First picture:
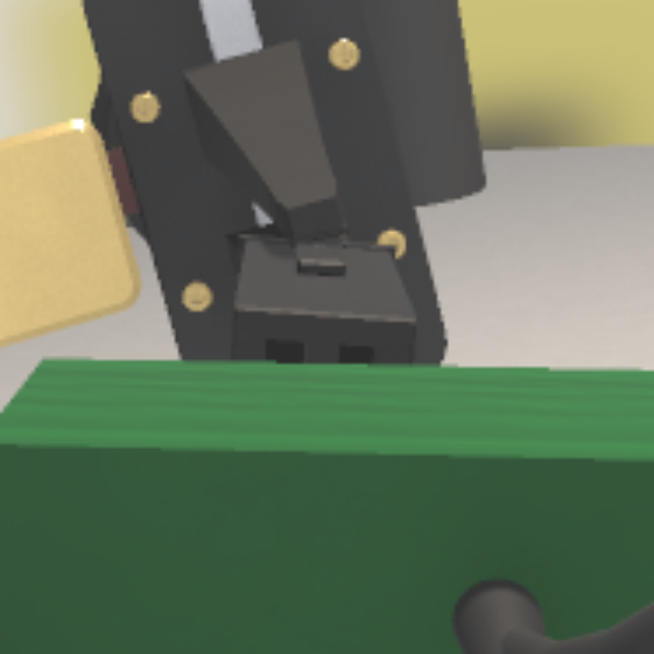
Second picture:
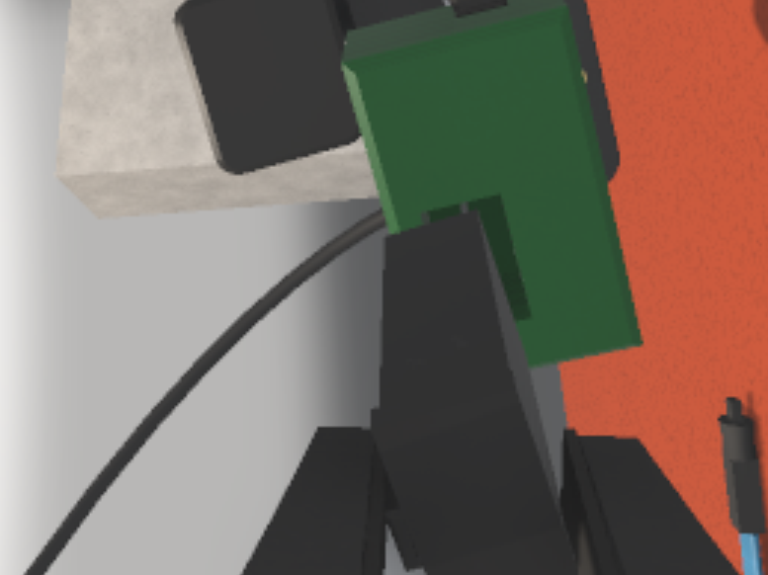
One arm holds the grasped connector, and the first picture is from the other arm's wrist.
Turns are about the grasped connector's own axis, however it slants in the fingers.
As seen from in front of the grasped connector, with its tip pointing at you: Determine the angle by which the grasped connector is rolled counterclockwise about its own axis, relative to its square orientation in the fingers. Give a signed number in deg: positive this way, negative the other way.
-18
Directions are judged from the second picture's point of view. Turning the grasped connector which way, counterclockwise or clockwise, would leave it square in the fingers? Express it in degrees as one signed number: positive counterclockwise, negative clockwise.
-18
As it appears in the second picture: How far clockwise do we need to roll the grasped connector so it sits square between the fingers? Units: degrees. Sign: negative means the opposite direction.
18
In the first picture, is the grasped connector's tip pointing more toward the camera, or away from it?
toward
